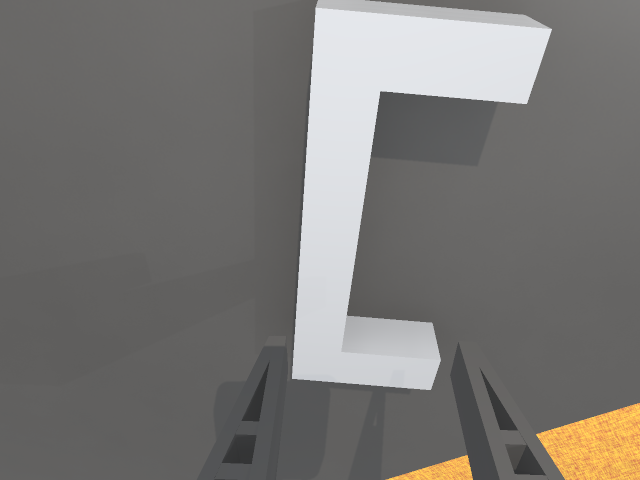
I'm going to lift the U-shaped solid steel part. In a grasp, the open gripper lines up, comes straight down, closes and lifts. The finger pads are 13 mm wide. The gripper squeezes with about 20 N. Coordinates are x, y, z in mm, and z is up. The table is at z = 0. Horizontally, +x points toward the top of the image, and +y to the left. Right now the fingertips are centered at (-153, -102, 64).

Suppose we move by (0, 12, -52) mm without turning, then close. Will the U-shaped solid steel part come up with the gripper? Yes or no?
Yes

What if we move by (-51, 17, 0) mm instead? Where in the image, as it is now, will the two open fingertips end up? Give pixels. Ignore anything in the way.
(240, 457) and (374, 462)
